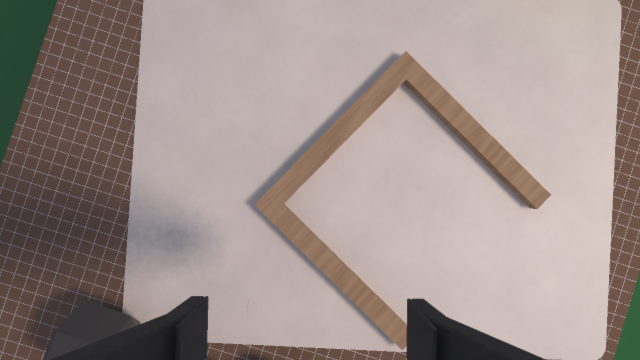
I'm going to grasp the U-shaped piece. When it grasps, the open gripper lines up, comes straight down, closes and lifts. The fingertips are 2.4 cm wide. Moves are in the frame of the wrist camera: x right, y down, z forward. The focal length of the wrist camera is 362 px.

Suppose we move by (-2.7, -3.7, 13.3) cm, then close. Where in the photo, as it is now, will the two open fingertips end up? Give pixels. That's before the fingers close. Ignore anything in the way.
(227, 206) and (329, 208)

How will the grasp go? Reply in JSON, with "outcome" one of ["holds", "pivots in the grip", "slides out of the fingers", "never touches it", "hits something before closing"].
{"outcome": "holds"}

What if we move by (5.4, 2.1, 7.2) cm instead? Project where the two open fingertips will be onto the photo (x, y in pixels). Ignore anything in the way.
(337, 312) and (468, 313)

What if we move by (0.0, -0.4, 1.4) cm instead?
(217, 303) and (399, 305)

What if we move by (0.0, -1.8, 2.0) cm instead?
(221, 268) and (396, 270)

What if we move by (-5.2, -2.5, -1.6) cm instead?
(43, 273) and (269, 276)
